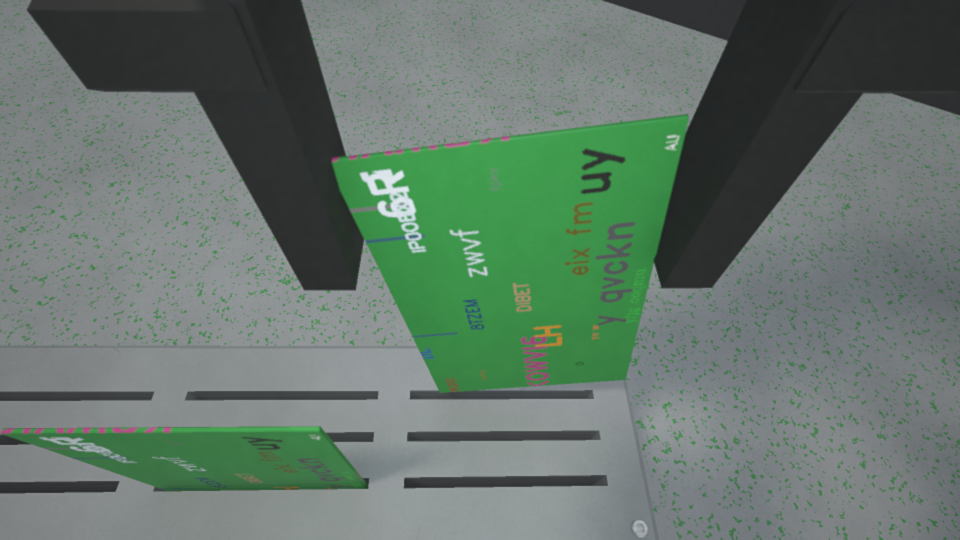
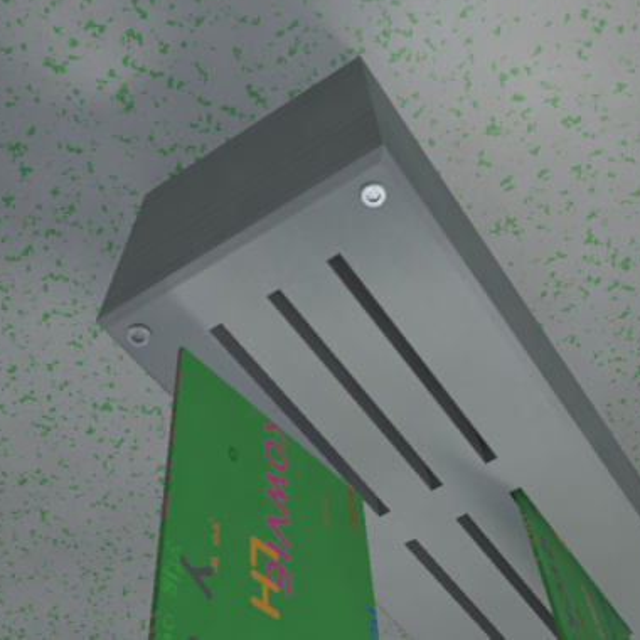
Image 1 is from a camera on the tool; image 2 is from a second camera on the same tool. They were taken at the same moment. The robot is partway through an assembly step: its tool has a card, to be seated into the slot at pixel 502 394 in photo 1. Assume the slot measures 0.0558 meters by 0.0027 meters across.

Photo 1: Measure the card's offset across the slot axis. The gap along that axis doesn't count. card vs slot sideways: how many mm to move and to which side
7.1 mm, left
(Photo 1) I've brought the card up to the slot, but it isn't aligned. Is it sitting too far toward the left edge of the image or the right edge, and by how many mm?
The right edge, 7.1 mm
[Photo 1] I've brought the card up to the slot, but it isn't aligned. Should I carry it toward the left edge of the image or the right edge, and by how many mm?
The left edge, 7.1 mm
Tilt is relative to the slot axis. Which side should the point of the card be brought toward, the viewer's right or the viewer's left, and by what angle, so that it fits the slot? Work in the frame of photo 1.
The viewer's left, 11°
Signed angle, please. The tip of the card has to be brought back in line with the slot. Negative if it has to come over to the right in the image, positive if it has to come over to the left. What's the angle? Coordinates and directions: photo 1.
11°
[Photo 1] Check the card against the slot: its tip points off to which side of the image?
Right
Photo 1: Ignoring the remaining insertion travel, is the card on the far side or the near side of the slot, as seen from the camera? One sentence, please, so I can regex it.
It is on the far side.
